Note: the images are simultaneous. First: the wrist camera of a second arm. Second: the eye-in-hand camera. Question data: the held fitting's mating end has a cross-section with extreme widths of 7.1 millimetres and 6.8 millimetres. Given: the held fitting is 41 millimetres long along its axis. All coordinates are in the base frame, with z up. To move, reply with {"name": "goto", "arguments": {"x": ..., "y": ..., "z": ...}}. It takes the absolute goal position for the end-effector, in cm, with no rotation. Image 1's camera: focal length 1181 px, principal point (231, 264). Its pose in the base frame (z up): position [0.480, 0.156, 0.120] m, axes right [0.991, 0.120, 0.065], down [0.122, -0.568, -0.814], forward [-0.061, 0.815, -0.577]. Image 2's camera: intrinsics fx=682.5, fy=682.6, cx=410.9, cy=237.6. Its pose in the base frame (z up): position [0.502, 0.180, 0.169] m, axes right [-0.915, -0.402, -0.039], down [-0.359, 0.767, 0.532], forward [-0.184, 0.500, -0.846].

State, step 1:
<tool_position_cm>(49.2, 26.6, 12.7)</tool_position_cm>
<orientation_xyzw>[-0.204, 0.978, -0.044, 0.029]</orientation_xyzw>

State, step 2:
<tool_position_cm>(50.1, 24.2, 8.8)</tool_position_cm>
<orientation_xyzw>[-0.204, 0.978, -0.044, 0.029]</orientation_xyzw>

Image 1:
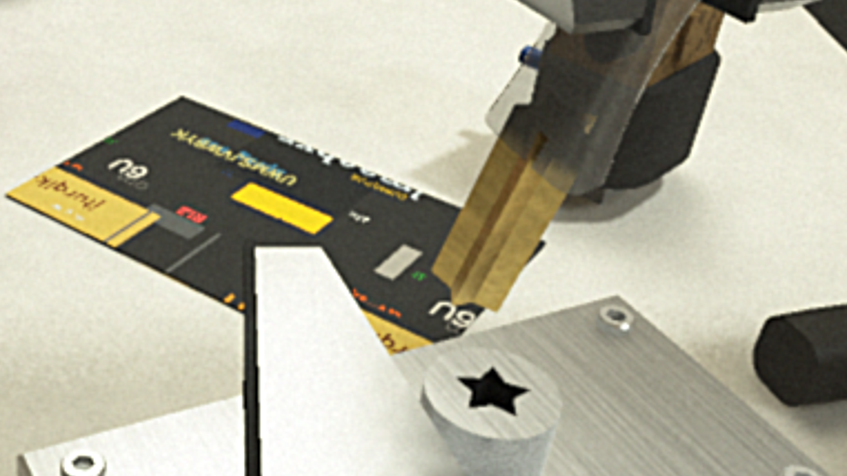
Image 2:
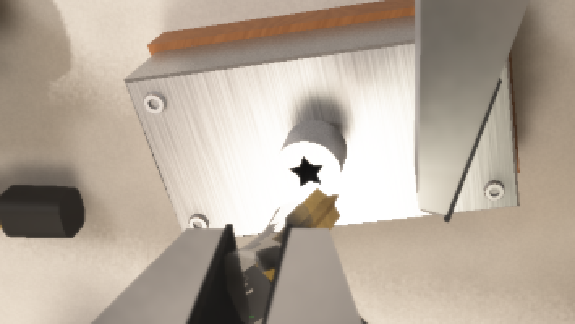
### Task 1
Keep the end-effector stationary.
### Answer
{"name": "goto", "arguments": {"x": 50.1, "y": 24.2, "z": 8.8}}
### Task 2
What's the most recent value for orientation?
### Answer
[-0.204, 0.978, -0.044, 0.029]
